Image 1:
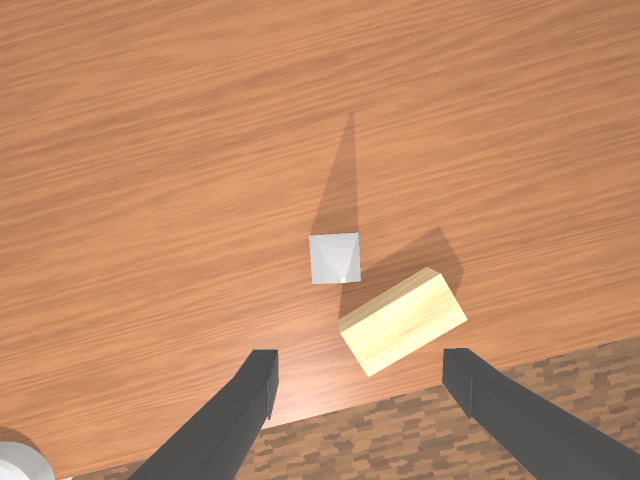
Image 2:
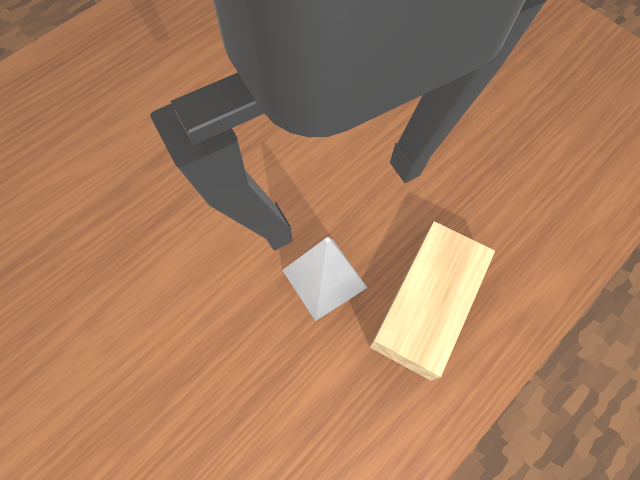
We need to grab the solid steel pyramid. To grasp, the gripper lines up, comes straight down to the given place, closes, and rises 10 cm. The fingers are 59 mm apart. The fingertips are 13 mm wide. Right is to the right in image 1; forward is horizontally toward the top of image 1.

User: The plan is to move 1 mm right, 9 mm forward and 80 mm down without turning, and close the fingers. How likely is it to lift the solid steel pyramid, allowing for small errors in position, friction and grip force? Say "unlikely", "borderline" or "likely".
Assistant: likely

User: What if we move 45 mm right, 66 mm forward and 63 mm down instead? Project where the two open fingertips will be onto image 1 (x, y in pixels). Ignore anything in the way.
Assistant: (371, 193) and (472, 193)

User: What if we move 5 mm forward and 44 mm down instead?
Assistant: (291, 306) and (402, 306)

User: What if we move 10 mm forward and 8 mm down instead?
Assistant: (281, 328) and (433, 327)

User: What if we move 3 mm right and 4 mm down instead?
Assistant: (287, 359) and (444, 358)

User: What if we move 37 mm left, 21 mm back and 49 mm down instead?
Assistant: (226, 348) and (331, 348)

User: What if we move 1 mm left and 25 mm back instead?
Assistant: (276, 431) and (436, 430)

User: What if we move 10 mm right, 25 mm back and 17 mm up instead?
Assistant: (305, 477) and (500, 475)

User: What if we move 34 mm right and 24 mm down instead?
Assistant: (362, 334) and (491, 333)
